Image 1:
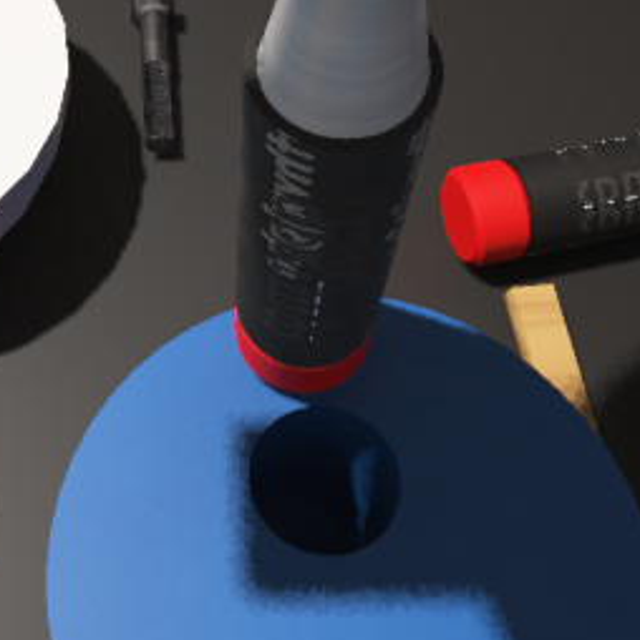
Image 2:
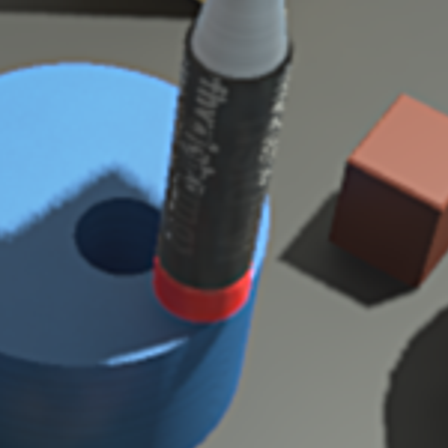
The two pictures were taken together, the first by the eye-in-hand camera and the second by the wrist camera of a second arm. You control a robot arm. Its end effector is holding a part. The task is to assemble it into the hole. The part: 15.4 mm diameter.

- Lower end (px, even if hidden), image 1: (301, 331)
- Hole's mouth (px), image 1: (324, 478)
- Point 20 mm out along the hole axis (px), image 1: (349, 414)
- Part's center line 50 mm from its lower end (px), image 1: (337, 96)
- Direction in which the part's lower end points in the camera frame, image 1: [0.05, 0.50, 0.86]
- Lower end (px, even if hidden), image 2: (199, 288)
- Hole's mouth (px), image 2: (123, 236)
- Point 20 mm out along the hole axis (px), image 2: (131, 158)
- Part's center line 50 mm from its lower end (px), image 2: (235, 66)
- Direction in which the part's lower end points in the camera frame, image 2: [0.03, 0.58, 0.81]
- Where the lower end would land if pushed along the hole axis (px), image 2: (199, 294)
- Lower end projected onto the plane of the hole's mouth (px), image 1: (300, 337)

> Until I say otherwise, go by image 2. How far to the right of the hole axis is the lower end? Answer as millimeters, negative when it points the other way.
13.3

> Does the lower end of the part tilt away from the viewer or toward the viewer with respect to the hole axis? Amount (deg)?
Toward, 3 deg

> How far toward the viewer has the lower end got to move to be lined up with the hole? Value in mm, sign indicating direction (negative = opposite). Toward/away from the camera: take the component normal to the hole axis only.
-10.2

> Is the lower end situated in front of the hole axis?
Yes
